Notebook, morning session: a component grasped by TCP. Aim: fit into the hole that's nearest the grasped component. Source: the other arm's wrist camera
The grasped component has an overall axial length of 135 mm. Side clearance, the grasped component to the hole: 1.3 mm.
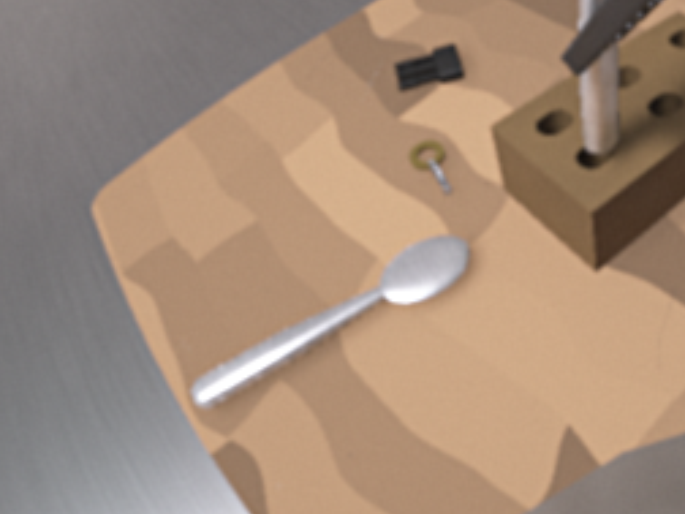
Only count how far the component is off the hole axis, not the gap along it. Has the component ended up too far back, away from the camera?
No
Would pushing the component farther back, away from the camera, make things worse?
No
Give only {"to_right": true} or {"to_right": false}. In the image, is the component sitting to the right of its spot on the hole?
{"to_right": true}
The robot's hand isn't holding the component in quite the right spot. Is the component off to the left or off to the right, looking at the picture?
It's off to the right.
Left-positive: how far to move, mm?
3 mm
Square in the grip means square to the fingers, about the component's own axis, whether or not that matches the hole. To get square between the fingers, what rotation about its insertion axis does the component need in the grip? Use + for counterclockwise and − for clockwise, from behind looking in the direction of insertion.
10°
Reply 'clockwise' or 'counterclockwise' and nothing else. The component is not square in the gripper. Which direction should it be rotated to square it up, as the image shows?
counterclockwise
